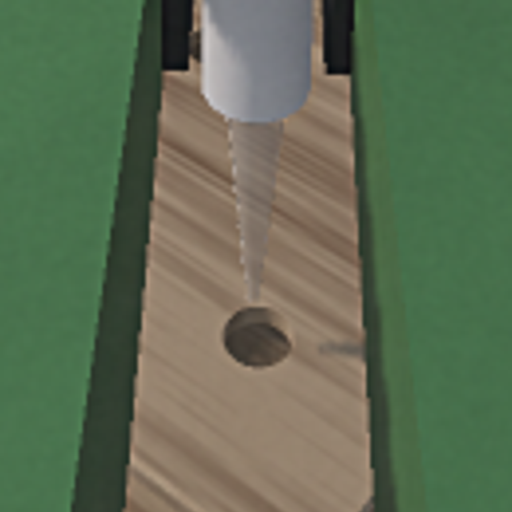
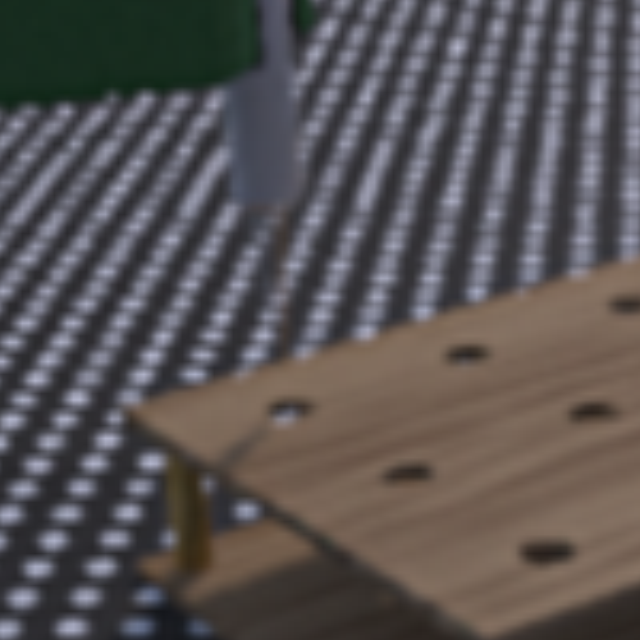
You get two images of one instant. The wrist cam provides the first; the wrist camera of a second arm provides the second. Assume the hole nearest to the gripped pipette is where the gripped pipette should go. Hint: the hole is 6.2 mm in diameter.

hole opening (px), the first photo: (258, 336)
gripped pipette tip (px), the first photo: (252, 297)
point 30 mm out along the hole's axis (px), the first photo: (263, 53)
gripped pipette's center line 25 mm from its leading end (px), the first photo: (256, 57)
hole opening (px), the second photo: (290, 408)
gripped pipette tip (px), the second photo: (283, 367)
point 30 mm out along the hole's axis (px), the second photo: (269, 176)
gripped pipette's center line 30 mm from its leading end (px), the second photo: (262, 133)
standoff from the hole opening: 5.2 mm
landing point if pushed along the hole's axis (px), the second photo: (287, 407)
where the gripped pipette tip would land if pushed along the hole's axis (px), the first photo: (252, 342)

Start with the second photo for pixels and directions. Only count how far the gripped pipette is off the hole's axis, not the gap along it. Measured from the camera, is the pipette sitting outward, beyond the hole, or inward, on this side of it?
Outward

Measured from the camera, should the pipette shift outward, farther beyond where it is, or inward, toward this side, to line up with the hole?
Inward

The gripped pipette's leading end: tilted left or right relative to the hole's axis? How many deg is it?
0°
